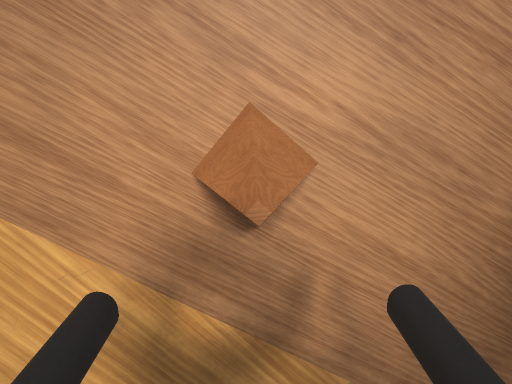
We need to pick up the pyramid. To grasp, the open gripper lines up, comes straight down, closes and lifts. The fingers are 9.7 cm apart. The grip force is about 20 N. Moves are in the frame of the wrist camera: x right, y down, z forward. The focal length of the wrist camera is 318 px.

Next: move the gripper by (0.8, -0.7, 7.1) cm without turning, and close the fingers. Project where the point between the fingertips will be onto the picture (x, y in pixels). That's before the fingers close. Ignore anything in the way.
(268, 250)

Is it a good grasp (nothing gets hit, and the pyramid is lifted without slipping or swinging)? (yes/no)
no

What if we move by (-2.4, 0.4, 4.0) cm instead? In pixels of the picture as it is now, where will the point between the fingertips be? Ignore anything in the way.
(204, 285)

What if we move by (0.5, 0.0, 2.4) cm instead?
(264, 285)
